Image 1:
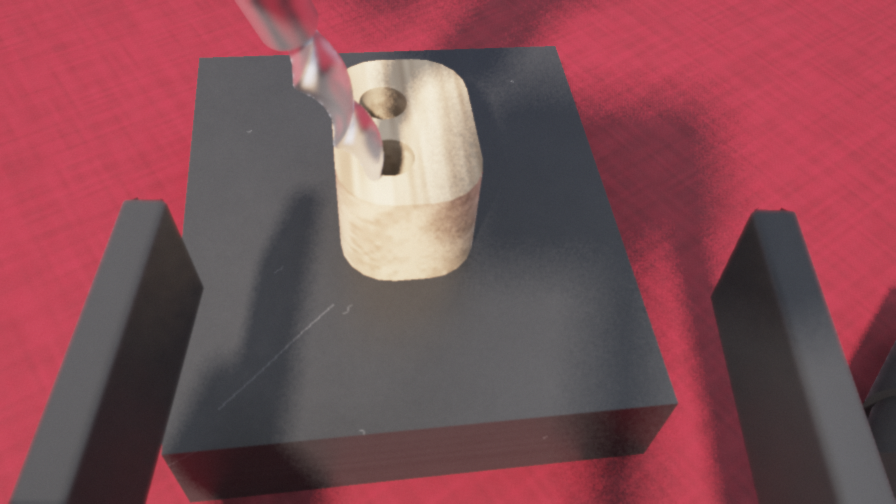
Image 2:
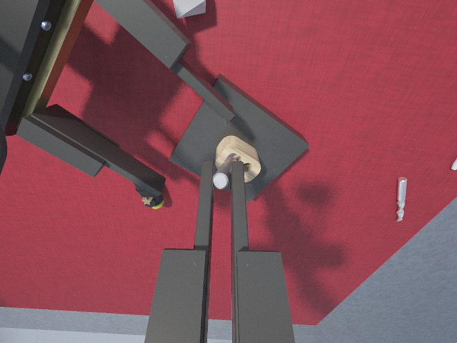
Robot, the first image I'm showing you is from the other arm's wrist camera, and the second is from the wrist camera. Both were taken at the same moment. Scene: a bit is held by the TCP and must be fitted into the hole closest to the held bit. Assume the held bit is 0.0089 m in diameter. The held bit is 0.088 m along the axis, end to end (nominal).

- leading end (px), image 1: x=370, y=162
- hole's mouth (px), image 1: x=389, y=157
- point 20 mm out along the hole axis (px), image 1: x=389, y=82
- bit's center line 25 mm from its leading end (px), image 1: x=336, y=104
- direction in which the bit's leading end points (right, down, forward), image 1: [0.14, 0.29, 0.95]
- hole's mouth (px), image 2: x=233, y=159
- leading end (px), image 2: x=233, y=155
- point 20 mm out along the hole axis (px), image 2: x=233, y=171
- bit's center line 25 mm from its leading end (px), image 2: x=231, y=160
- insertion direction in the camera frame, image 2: [0.02, -0.60, 0.80]
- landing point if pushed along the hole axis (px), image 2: x=233, y=154
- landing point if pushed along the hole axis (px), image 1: x=371, y=167
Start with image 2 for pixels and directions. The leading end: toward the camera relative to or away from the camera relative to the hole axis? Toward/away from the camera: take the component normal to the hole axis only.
toward
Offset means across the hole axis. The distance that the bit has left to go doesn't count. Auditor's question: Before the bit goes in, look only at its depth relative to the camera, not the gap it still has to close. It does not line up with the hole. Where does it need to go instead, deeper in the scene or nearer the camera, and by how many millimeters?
Deeper in the scene, 4.7 mm
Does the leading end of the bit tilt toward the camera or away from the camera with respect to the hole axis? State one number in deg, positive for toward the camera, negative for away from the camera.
-23.0
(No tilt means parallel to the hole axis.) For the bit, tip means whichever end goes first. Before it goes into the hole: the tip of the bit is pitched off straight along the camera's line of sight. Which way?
Away from the lens
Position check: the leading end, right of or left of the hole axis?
right
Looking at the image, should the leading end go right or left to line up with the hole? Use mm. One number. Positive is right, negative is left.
-0.6
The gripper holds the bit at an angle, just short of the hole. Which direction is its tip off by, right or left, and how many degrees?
Right, 5.3 degrees
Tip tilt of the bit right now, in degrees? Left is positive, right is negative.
-5.3°
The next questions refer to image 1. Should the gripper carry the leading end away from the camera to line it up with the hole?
yes
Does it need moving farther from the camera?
Yes.
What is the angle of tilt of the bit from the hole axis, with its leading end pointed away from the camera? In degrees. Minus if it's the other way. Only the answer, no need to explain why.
20.0
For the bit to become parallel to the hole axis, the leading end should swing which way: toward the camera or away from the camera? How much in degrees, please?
20.0° toward
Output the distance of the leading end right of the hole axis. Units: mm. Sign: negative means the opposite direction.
-3.9
